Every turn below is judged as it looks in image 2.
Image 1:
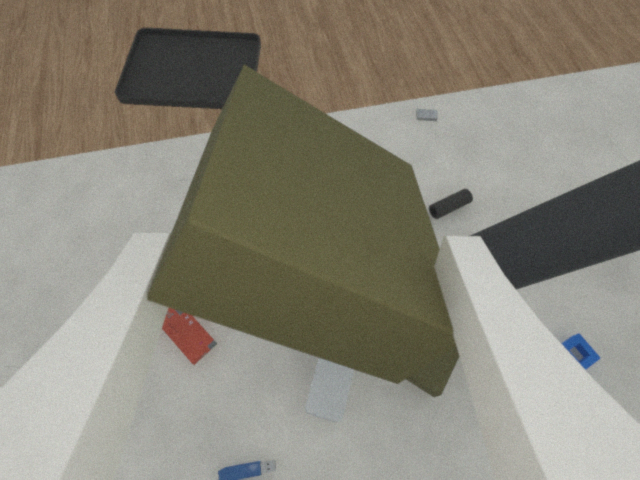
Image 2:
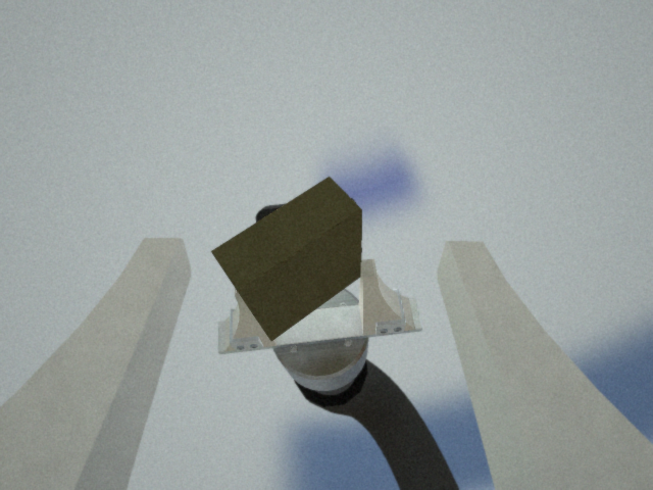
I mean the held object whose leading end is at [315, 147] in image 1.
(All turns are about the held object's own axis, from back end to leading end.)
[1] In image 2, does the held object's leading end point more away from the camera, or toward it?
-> Toward
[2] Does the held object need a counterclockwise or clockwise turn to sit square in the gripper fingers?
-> Clockwise
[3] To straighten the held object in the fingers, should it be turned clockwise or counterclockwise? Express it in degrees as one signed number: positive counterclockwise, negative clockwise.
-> -31
